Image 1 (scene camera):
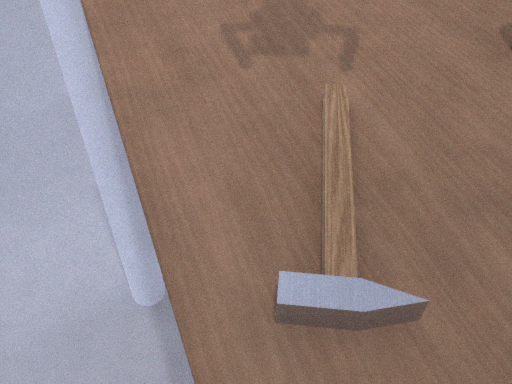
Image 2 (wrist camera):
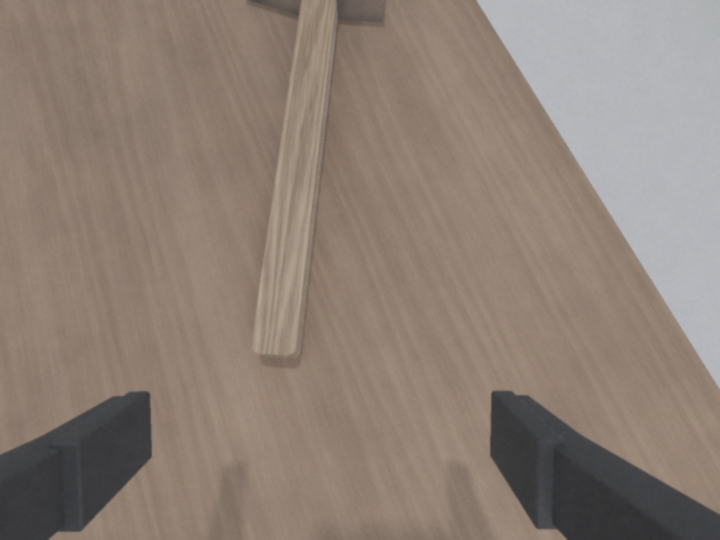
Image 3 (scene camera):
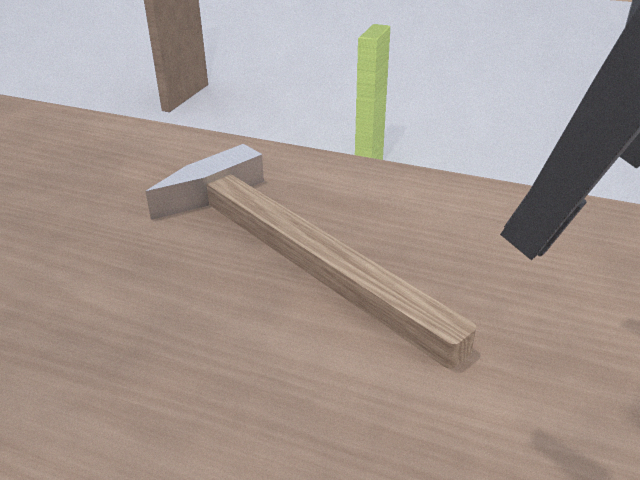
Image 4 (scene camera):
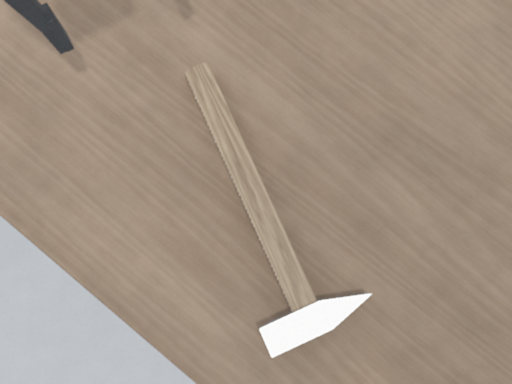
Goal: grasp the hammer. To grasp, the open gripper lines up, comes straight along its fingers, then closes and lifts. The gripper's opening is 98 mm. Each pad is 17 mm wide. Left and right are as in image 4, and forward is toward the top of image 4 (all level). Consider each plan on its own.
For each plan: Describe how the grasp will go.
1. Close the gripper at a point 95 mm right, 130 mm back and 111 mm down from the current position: A finger hits the table on the way in.
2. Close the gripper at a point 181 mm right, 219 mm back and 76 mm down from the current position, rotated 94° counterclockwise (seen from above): The fingers miss it, and close on air.
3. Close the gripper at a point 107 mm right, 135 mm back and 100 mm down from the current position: It swings in the fingers, since they grip too far from its center of mass.
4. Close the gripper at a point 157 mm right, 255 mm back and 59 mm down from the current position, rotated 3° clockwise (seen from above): The fingers miss it, and close on air.
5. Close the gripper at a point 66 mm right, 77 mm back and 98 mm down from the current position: It swings in the fingers, since they grip too far from its center of mass.
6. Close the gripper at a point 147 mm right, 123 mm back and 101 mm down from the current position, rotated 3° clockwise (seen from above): A finger hits the hammer on the way in.
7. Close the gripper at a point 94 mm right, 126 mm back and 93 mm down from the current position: It swings in the fingers, since they grip too far from its center of mass.
